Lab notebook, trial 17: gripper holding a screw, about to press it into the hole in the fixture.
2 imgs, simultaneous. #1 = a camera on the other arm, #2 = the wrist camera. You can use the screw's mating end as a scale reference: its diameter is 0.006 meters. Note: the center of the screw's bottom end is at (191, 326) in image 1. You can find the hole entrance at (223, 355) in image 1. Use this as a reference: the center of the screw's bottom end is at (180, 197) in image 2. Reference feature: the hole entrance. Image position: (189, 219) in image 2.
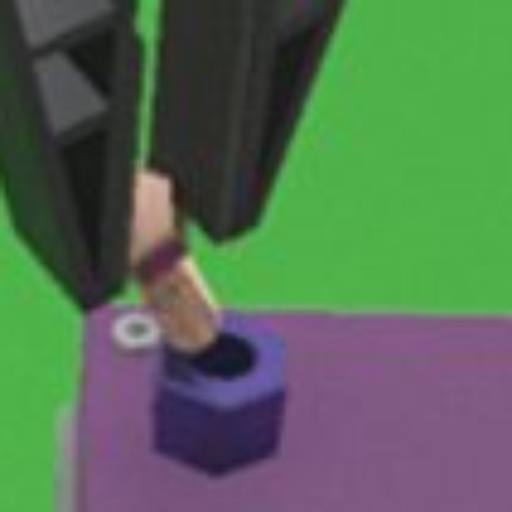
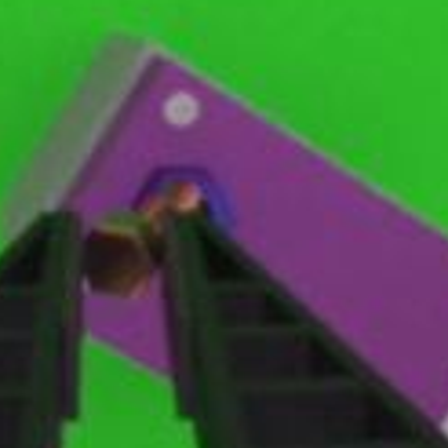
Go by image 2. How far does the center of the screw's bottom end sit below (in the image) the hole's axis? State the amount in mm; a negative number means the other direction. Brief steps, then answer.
Tip at (180, 197), hole at (189, 219)
Gap along the axis ≈ 1.9 mm
Pushed straight in, it lands at (178, 195)
Its miss has a component of 24.8 px up in the image
Scale that way ≈ 6.81 px/mm
Offset = 24.8 / 6.81 = 3.6 mm
So: -3.6
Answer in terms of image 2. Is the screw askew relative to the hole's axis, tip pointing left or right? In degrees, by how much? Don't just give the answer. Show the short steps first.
Tip at (180, 197)
20 mm back along its center line: (133, 244)
If it were straight, that would be at (207, 223)
The difference has a component of 71.4 px left
At about 7.82 px/mm, that's 71.4 / 7.82 = 9.1 mm
Its back end leans asin(9.1 / 20) = 27° that way, so its tip points right
So: 27° right
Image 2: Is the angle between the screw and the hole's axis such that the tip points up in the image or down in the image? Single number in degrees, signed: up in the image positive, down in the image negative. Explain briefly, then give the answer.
Tip at (180, 197)
20 mm back along its center line: (133, 244)
If it were straight, that would be at (207, 223)
The difference has a component of 22.1 px down in the image
At about 7.74 px/mm, that's 22.1 / 7.74 = 2.9 mm
Its back end leans asin(2.9 / 20) = 8° that way, so its tip points up in the image
So: 8
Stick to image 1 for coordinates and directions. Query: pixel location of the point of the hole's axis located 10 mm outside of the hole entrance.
(232, 282)
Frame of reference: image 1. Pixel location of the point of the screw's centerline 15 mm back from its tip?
(157, 264)
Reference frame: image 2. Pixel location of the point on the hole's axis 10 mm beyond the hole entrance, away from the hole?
(201, 232)
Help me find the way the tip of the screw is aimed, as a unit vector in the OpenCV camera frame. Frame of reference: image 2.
[0.29, -0.23, 0.93]
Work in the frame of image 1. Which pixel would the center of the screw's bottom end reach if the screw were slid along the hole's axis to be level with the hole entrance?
(189, 339)
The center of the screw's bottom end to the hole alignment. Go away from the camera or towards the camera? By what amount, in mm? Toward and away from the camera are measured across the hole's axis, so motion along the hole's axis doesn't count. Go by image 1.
1.8 mm towards
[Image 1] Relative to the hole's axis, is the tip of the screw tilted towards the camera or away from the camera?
Away
